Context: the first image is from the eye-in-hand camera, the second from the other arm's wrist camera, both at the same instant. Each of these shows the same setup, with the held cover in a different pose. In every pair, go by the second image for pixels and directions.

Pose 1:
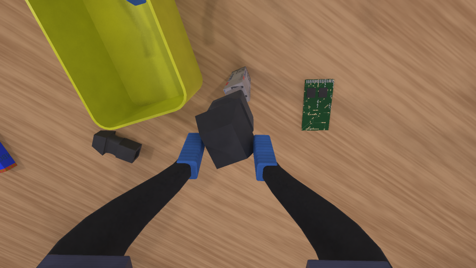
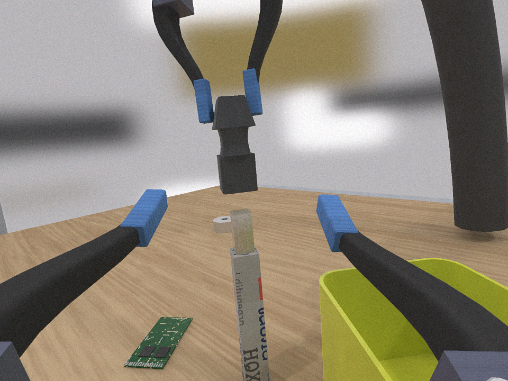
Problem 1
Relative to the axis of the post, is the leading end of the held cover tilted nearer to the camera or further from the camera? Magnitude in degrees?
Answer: 0°
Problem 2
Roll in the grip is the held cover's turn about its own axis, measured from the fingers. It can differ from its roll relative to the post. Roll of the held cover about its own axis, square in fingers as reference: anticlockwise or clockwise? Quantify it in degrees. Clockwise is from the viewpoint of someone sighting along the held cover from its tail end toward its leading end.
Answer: Anticlockwise, 25°
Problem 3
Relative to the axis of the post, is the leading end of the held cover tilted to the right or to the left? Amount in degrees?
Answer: 0°
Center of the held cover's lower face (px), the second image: (238,189)
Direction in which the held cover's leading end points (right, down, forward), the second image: [0.08, 0.98, 0.18]

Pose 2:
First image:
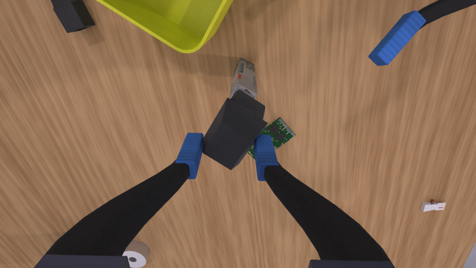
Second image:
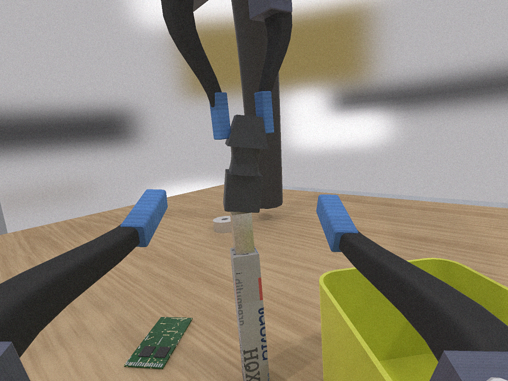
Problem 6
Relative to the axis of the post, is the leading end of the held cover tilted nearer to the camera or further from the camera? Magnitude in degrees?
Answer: Further, 1°
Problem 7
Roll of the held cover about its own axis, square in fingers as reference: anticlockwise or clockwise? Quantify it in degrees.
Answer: Clockwise, 29°
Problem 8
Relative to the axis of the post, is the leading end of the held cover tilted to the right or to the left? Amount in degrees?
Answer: Left, 9°
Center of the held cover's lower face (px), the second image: (240,207)
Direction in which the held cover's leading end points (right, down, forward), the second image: [-0.08, 0.98, 0.20]

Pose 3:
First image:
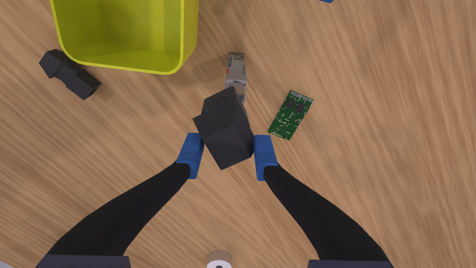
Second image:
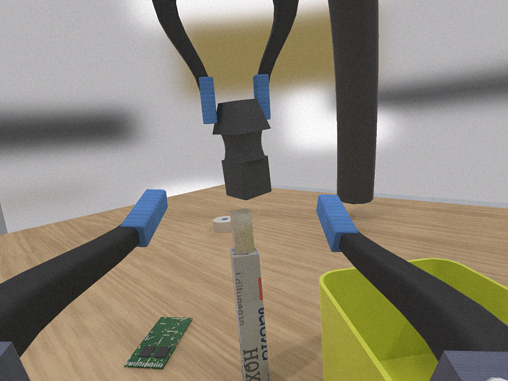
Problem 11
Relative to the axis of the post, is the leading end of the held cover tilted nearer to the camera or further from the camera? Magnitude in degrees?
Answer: Further, 5°
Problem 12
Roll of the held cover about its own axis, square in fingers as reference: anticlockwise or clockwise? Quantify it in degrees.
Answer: Anticlockwise, 27°
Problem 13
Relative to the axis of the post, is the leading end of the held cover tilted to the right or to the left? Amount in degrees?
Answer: Right, 2°
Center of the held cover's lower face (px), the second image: (248,193)
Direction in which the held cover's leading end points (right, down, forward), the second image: [0.12, 0.96, 0.27]

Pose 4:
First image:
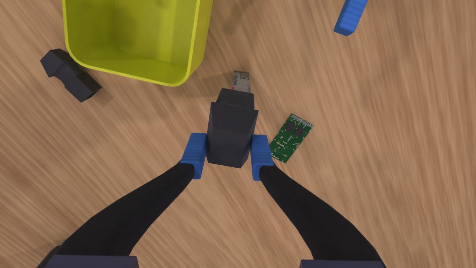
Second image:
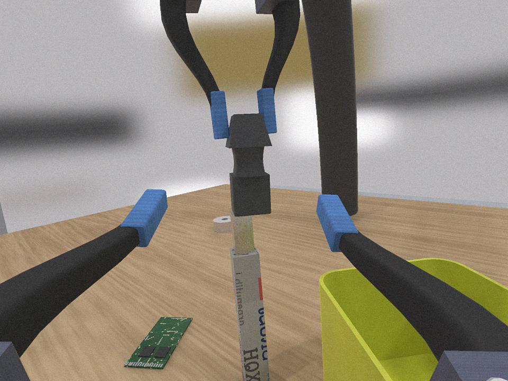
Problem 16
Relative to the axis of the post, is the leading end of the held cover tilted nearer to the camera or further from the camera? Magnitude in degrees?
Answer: 0°
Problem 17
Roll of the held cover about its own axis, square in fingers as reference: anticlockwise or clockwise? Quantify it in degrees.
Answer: Clockwise, 8°
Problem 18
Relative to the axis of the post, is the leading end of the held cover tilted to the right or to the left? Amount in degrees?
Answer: Left, 2°
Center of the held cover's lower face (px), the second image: (250,210)
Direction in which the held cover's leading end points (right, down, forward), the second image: [0.05, 0.98, 0.18]
